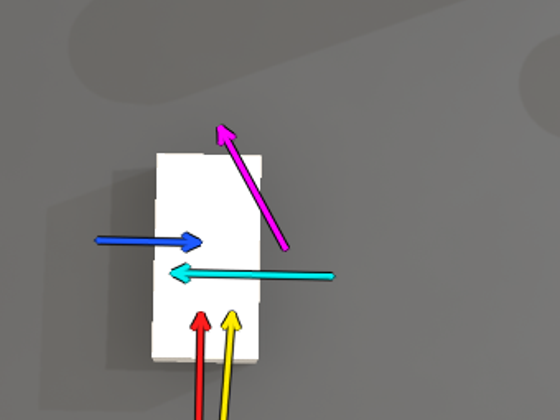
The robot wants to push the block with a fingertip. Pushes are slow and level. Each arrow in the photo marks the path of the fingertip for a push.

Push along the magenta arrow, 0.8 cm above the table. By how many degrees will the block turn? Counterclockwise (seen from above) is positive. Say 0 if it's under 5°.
16
